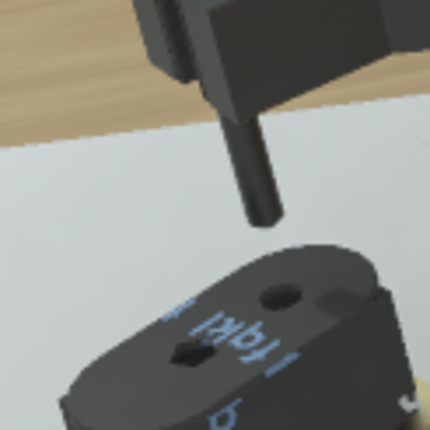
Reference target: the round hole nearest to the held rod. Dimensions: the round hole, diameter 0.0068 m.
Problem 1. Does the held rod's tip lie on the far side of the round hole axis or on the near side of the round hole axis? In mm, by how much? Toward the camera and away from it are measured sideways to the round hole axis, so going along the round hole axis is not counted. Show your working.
Tip at [267, 222], round hole at [281, 296]
Gap along the axis ≈ 11.4 mm
Pushed straight in, it lands at [282, 278]
Its miss has a component of 16.5 px to the far side
Scale that way ≈ 3.13 px/mm
Offset = 16.5 / 3.13 = 5.3 mm
Answer: Far side, 5.3 mm
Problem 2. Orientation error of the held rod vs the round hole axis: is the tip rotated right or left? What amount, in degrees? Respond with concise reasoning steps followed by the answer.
Tip at [267, 222]
10 mm back along its center line: [253, 172]
If it were straight, that would be at [253, 172]
The difference has a component of 0.0 px left
At about 6.09 px/mm, that's 0.0 / 6.09 = 0.0 mm
Its rear end leans asin(0.0 / 10) = 0° that way
Answer: 0°
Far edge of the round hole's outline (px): [278, 286]
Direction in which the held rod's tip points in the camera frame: [0.18, 0.85, 0.49]
